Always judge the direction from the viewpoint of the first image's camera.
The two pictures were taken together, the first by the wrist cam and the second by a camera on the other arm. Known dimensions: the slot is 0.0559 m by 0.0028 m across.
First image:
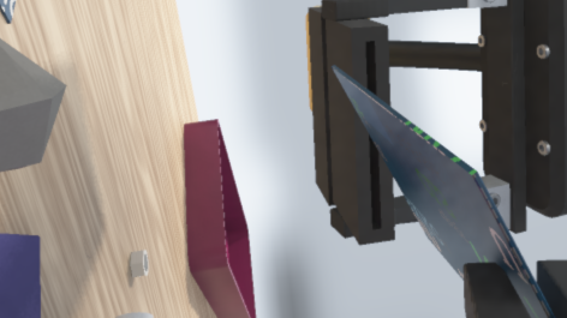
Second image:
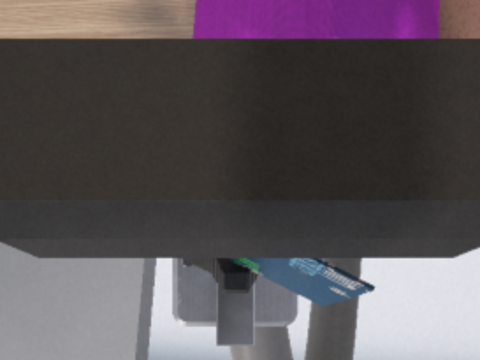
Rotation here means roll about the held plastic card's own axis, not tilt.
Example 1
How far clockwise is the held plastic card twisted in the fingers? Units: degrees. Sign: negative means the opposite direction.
-27

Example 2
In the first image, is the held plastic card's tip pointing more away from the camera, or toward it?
Away
